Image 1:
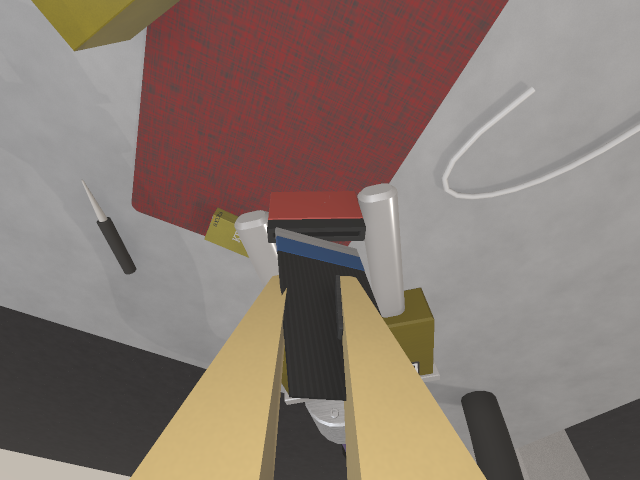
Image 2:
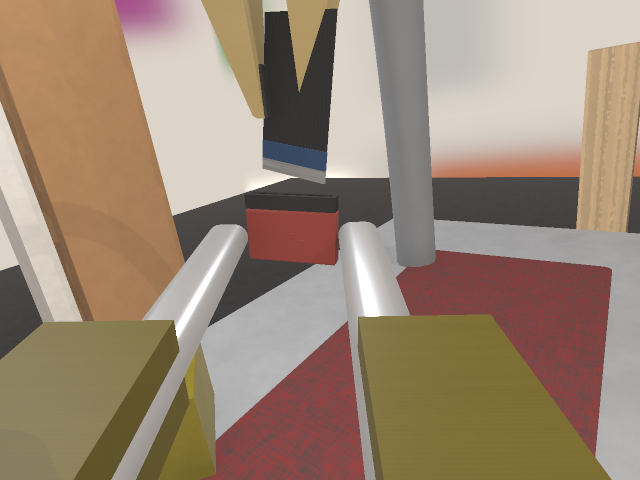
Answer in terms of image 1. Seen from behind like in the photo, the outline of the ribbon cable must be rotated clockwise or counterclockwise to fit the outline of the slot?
counterclockwise
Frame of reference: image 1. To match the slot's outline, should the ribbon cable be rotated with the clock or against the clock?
against
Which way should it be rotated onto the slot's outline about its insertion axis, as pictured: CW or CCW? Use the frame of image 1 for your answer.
CCW
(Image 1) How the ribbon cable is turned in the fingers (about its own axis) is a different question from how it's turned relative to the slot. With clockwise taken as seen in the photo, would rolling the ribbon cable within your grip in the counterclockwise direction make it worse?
No
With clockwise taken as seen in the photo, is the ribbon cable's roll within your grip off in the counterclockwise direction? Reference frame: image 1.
No
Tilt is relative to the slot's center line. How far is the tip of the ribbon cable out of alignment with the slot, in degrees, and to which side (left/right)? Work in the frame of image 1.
5 degrees, left
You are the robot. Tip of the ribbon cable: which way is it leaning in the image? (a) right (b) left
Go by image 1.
b
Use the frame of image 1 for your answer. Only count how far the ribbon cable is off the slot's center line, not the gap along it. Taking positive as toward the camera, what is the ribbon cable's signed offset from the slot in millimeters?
+2.5 mm
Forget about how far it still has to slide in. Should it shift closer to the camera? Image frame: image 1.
No
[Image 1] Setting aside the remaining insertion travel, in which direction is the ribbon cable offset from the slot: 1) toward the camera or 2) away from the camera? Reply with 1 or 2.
1
